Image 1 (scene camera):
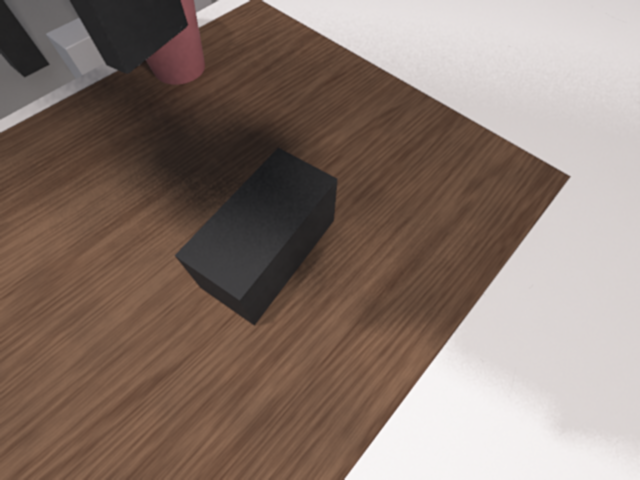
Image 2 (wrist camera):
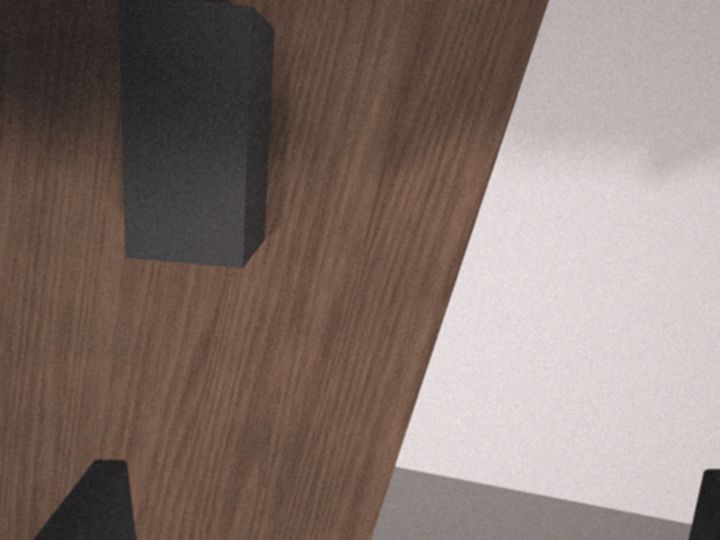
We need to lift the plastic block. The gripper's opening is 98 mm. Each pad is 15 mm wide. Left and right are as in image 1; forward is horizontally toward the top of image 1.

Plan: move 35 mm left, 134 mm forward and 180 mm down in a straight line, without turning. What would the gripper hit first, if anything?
Nothing
